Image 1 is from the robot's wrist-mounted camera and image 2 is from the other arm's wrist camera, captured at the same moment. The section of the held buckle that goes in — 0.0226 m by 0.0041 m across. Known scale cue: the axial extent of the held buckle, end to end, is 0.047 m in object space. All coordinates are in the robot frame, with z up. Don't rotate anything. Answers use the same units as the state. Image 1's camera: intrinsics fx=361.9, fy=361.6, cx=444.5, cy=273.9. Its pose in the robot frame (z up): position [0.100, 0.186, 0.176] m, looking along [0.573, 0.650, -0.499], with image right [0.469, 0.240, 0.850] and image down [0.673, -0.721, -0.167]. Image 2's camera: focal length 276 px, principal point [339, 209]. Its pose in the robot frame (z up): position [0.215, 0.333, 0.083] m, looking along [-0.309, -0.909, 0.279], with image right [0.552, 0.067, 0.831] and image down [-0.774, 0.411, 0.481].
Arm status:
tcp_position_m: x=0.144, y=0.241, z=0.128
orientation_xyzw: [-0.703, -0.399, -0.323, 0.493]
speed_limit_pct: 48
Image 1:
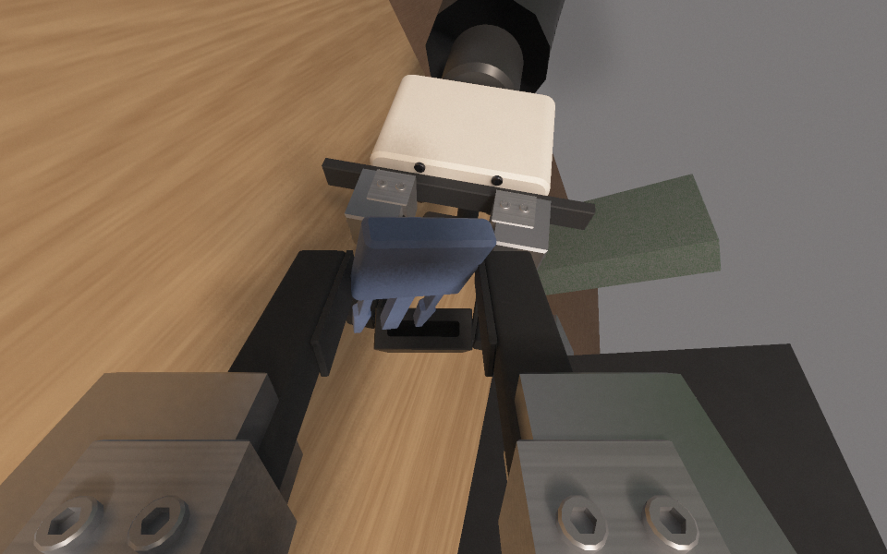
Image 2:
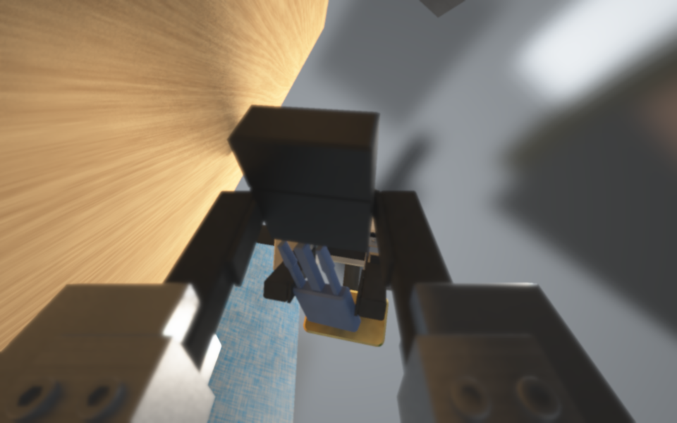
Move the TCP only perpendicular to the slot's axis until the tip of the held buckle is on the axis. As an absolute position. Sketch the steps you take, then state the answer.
Now at x=0.144, y=0.241, z=0.128
Move by x=0.005, y=0.002, z=0.008
x: 0.144 + 0.005 = 0.149
y: 0.241 + 0.002 = 0.243
z: 0.128 + 0.008 = 0.136
So: x=0.149, y=0.243, z=0.136
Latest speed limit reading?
48%
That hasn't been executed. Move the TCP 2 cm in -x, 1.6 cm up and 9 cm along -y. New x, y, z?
x=0.124, y=0.151, z=0.144
